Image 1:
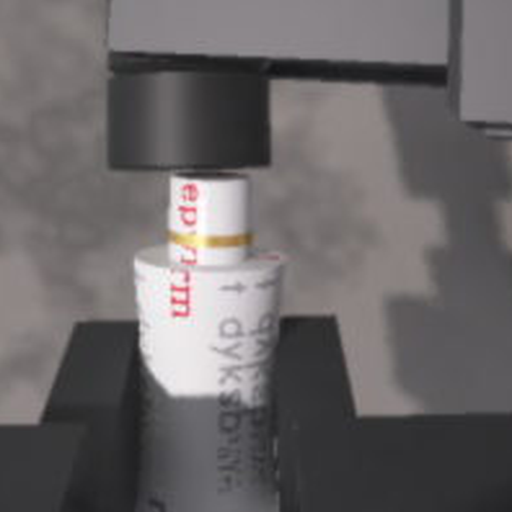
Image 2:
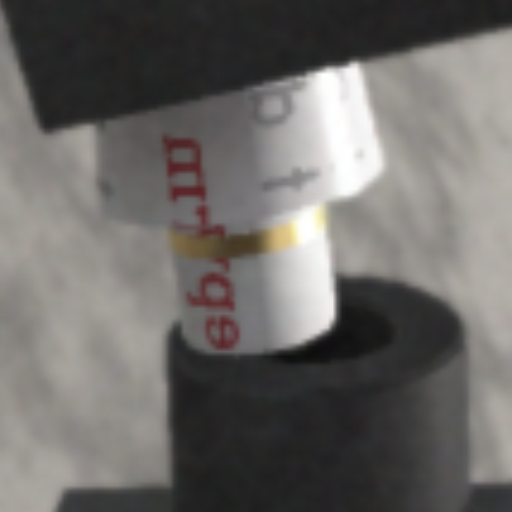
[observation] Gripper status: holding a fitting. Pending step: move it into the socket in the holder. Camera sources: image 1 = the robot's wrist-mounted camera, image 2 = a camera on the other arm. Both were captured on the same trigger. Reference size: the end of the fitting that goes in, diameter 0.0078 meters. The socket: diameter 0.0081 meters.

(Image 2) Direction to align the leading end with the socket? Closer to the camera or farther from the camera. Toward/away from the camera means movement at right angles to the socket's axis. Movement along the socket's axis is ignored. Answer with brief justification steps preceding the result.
Image 2: leading end at (260, 328), socket at (315, 327)
Image 1: leading end at (211, 176), socket at (189, 170)
Let g be the gap along the axis, d the offset away from image 2's camera, and s the offset to the right in image 2
s ≈ -2.8 mm
In image 2 it looks 0.1 mm out along the axis: 0.92 g + 0.38 d + 0.01 s = 0.1
In image 1 it looks 2.1 mm across the axis (right is positive): -0.94 d - 0.35 s = 2.1
Solving: g = 0.6 mm, d = -1.2 mm
Final answer: farther
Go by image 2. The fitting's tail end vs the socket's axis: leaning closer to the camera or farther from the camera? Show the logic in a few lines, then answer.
Leading end at (260, 328)
10 mm back along its center line: (232, 132)
If it were straight, that would be at (252, 134)
The difference has a component of 4.3 px farther from the camera
At about 6.2 px/mm, that's 4.3 / 6.2 = 0.7 mm
Its tail end leans asin(0.7 / 10) = 4° that way, so its leading end points closer to the camera
Final answer: farther
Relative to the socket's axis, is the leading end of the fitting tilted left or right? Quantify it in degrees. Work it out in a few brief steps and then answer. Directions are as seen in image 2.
Leading end at (260, 328)
10 mm back along its center line: (232, 132)
If it were straight, that would be at (252, 134)
The difference has a component of 20.0 px left
At about 20.27 px/mm, that's 20.0 / 20.27 = 1.0 mm
Its tail end leans asin(1.0 / 10) = 6° that way, so its leading end points right
Final answer: right, 6°
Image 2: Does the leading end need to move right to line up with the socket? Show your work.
Leading end at (260, 328), socket at (315, 327)
Gap along the axis ≈ 0.6 mm
Pushed straight in, it lands at (260, 339)
Its miss has a component of 55.3 px left
Scale that way ≈ 19.93 px/mm
Offset = 55.3 / 19.93 = 2.8 mm
Final answer: yes
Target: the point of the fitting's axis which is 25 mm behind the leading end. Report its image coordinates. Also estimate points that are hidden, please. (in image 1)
(207, 451)
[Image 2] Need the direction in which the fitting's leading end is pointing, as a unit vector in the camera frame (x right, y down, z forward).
[0.14, 0.99, 0.07]
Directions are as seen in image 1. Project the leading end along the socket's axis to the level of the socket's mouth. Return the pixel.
(211, 169)
